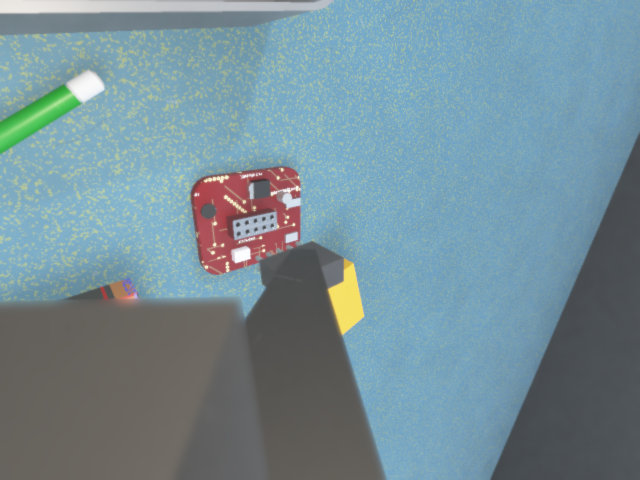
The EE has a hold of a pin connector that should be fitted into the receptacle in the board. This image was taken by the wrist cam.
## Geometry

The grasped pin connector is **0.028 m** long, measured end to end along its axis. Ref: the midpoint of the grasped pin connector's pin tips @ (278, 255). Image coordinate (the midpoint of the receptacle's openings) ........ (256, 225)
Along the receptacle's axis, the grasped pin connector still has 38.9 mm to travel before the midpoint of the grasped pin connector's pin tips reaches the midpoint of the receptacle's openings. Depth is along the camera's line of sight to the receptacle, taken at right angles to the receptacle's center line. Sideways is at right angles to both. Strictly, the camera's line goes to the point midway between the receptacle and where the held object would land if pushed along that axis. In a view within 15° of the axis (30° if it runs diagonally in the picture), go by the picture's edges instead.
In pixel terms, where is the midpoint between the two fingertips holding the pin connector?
(304, 267)

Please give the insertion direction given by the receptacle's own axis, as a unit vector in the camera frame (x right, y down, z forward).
[-0.62, -0.32, 0.71]

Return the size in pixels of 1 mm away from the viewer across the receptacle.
1.6

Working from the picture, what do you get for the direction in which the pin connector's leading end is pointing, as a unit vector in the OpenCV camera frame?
[-0.62, -0.32, 0.71]

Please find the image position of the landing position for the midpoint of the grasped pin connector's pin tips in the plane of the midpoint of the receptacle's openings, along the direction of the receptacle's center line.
(238, 228)

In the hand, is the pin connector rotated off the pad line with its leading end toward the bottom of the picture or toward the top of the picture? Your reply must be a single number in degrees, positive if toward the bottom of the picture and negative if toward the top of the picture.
0

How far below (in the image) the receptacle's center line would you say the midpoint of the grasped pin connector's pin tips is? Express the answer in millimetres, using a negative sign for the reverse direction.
6.5

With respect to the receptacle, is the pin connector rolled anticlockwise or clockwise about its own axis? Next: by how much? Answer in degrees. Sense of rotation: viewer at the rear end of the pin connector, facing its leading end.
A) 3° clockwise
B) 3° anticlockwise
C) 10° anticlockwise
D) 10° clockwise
B

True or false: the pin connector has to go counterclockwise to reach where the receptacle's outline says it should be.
False.

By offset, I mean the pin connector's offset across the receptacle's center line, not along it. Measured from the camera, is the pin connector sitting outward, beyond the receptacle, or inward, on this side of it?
Inward
